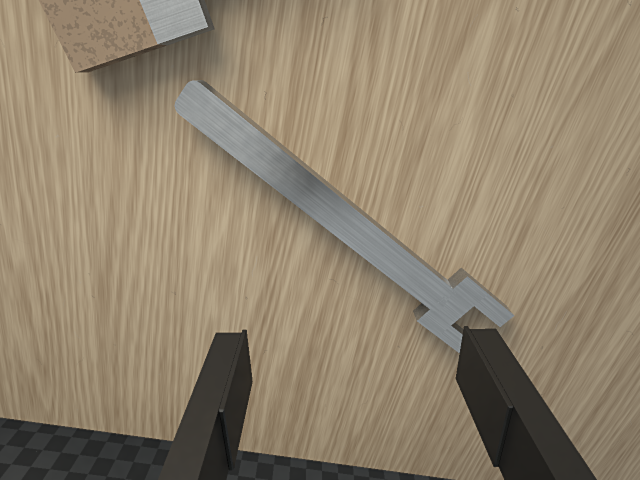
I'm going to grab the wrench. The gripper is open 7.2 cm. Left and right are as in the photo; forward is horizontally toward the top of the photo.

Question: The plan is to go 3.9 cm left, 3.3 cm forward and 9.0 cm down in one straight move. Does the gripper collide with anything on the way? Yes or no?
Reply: No
